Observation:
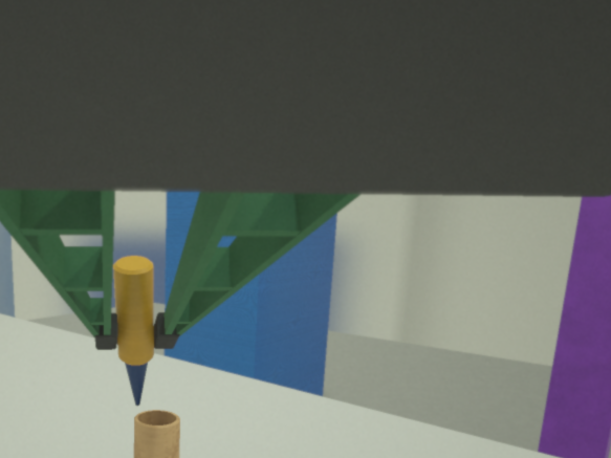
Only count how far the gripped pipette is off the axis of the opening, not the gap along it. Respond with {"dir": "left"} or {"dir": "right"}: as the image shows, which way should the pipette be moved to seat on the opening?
{"dir": "right"}
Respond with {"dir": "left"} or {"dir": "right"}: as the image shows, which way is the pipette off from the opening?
{"dir": "left"}
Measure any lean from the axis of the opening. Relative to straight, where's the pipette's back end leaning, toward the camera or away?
It's leaning toward the camera.
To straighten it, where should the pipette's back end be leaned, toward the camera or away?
It should be leaned away from the camera.
